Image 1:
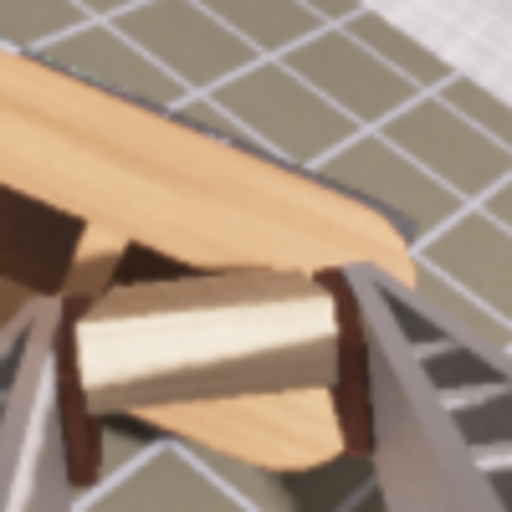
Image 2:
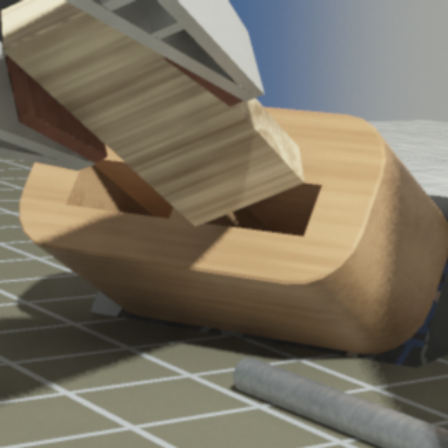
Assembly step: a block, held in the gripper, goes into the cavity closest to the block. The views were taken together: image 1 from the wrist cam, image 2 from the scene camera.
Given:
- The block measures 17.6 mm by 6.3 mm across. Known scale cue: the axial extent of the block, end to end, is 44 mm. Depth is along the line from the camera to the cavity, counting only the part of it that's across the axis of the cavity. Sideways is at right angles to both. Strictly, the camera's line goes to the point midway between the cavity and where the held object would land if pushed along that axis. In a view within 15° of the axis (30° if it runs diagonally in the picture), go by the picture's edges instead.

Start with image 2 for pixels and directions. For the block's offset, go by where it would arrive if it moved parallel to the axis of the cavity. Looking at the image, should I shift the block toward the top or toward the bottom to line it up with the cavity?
Shift it toward the bottom of the image.
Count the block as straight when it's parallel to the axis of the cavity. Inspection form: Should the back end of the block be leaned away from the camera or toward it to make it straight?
The back end should be leaned 2° toward the camera.
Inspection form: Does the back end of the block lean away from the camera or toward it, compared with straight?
The back end leans 2° away from the camera.
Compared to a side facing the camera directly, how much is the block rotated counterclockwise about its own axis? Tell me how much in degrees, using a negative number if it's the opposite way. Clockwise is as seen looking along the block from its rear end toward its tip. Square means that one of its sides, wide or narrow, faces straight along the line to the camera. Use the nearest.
-29
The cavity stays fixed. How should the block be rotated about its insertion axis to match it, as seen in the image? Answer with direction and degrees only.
clockwise 30 degrees
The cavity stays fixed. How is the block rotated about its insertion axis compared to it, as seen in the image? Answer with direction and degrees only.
counterclockwise 30 degrees
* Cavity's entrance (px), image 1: x=204, y=316
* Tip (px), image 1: x=208, y=310
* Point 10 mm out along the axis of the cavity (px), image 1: x=206, y=328
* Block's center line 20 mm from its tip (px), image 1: x=208, y=327
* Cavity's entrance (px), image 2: x=255, y=203
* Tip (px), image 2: x=247, y=187
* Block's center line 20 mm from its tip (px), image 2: x=172, y=111
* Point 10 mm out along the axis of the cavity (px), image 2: x=221, y=169
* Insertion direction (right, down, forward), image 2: [0.34, 0.37, 0.87]
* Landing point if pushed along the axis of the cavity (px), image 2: x=257, y=197
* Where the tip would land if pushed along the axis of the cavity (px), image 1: x=208, y=307
